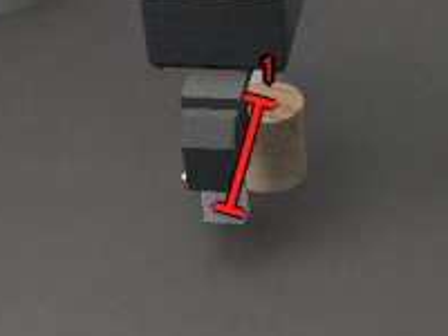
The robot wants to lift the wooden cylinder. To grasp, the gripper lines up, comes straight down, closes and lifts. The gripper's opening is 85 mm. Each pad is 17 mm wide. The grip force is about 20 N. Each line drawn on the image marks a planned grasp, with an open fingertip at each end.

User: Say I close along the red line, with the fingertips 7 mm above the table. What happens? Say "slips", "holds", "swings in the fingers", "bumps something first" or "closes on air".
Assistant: holds
